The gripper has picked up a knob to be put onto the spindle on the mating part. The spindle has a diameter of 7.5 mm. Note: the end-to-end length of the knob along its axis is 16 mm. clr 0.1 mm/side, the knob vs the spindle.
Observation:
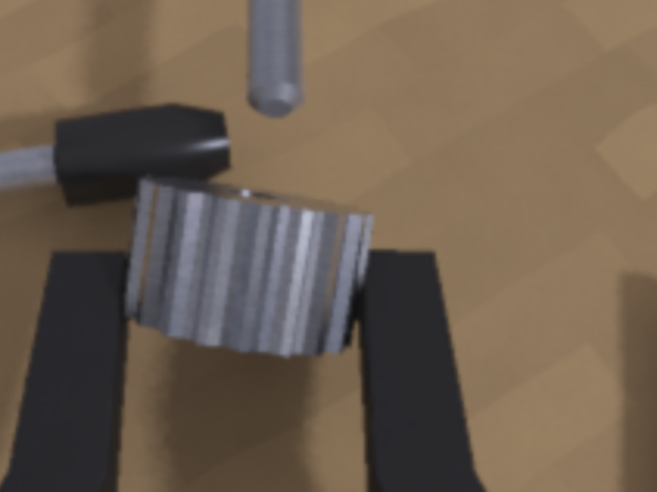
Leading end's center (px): (256, 194)
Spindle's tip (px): (275, 109)
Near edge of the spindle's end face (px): (275, 99)
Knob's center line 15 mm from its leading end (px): (238, 315)
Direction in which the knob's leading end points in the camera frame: [0.15, -0.97, -0.18]
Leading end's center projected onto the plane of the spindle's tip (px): (256, 107)
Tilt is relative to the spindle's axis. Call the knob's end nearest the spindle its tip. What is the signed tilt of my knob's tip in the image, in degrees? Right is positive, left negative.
9.1°
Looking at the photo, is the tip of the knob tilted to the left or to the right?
To the right.
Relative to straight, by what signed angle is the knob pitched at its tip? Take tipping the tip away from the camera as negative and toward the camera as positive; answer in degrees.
+33.5°
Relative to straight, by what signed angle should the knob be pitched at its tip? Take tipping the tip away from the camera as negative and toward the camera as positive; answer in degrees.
-33.5°
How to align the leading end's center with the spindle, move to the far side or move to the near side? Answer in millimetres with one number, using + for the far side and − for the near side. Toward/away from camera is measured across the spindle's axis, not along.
+0.5
